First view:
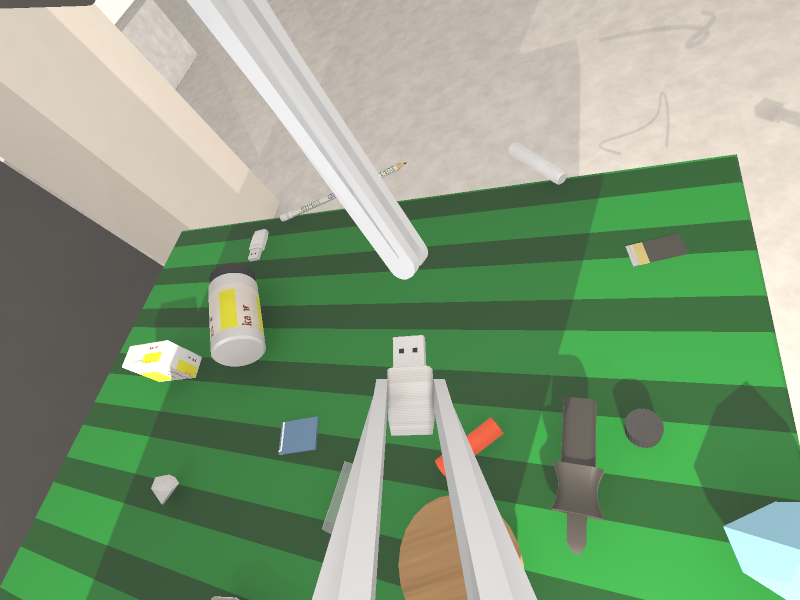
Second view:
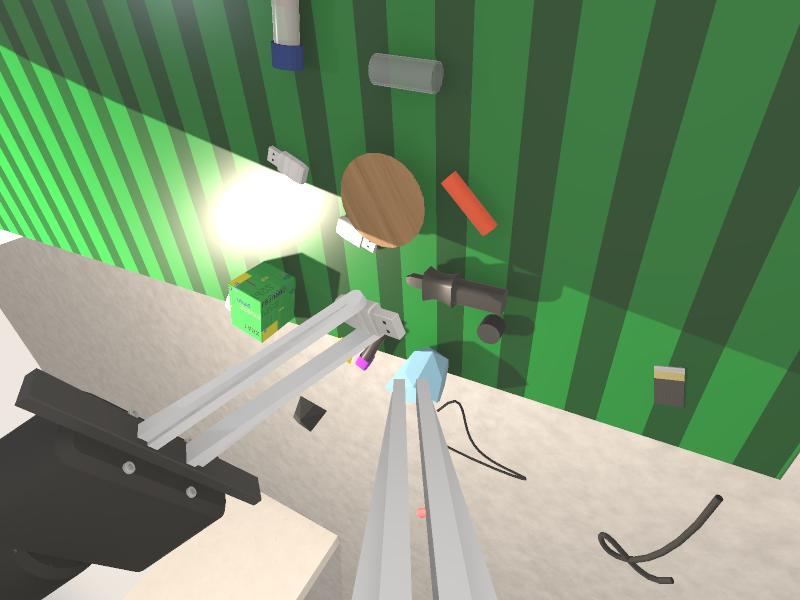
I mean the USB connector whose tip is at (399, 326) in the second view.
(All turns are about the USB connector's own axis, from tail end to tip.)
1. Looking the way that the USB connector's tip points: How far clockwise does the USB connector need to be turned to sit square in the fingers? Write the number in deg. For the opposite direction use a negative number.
13
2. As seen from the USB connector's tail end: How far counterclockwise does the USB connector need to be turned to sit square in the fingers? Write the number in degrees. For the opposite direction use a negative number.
-13
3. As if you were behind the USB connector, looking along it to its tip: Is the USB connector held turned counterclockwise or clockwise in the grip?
counterclockwise
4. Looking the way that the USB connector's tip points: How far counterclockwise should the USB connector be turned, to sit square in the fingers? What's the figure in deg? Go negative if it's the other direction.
-13
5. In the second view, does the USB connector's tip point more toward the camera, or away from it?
toward
